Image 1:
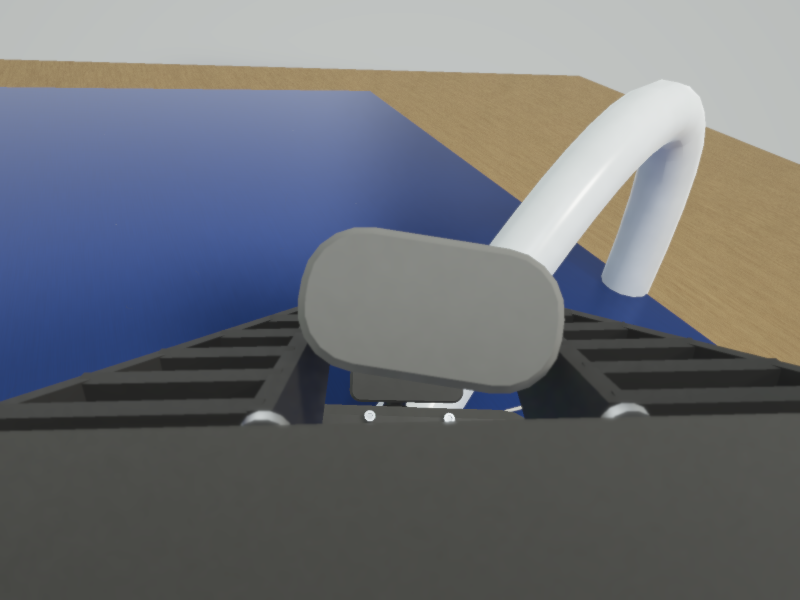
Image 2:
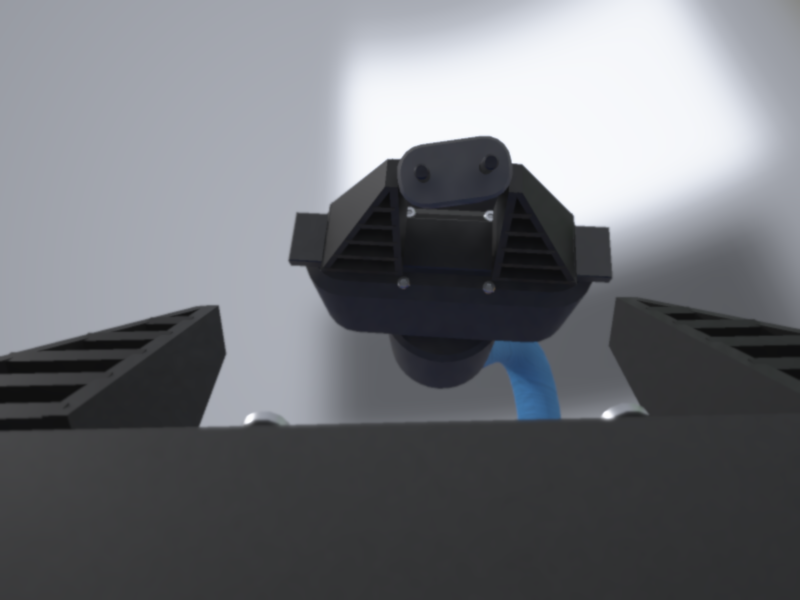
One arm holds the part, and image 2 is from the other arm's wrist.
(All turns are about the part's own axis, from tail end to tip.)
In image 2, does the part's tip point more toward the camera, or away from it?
Toward

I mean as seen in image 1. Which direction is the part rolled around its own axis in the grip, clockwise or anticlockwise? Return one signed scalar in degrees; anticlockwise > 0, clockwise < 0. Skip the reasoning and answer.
-10

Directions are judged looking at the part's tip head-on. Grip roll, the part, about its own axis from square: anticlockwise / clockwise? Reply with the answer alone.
Anticlockwise

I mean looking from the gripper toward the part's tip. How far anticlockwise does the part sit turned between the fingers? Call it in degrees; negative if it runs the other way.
-10

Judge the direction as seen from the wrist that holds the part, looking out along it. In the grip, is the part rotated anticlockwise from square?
No
